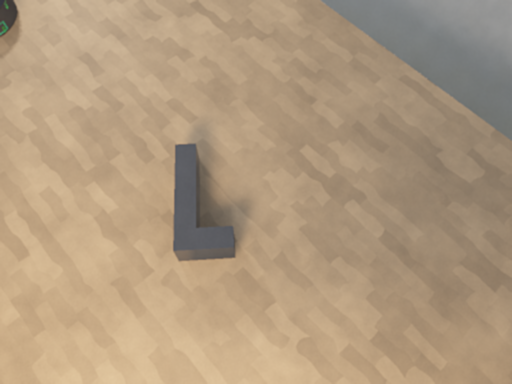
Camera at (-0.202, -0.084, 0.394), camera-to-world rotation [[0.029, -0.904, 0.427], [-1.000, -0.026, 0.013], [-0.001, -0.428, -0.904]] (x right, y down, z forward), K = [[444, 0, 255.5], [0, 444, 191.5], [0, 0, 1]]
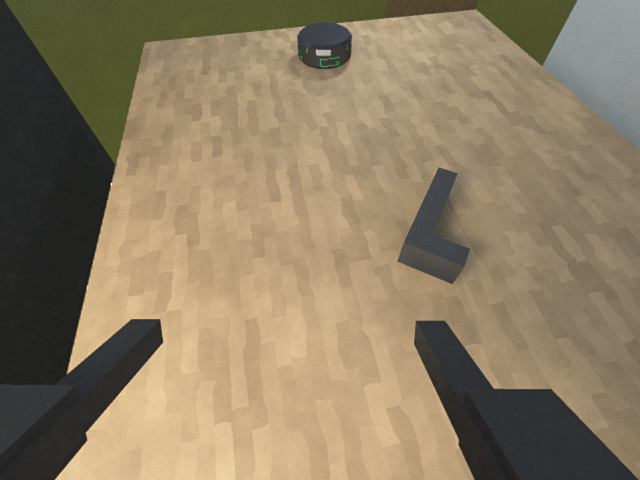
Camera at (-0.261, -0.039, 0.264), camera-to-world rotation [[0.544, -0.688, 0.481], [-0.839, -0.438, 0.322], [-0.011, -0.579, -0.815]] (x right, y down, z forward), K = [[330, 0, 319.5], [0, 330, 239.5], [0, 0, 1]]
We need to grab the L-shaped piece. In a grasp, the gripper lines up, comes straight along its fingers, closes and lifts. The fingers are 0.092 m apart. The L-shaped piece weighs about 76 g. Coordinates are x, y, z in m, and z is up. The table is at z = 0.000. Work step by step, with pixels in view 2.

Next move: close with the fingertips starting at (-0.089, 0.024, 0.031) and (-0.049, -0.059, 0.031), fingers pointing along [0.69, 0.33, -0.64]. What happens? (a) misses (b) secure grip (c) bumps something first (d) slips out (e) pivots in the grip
Open fingertips: (368, 226) and (474, 236)
Their height above the table: 0.031 m
Way in: clear.
The fingers overlap it by 0.006 m from their tips.
They meet a corner or a slope.
That's too steep for friction to hold.
Answer: d
